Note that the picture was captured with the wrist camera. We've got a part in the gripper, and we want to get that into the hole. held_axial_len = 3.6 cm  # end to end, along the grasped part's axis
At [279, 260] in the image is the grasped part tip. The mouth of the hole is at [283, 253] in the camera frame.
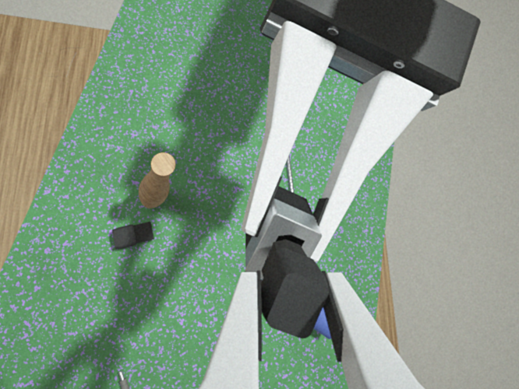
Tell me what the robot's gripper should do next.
Swing the part's tail end 5° to the left and 7° further from the camera, pivoting on its tip. Turn it 2° clockwise, as seen from its tail end. Move the part 2.0 mm to the right and 1.4 mm further from the camera. Then push it straight in.
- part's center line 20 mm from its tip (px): [288, 282]
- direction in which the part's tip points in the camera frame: [-0.07, -0.07, 0.99]
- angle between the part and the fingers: 11°
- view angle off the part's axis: 22°
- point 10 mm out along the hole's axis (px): [285, 266]
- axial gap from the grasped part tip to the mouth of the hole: 7.7 mm
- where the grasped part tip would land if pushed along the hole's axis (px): [278, 251]
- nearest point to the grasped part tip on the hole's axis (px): [285, 263]
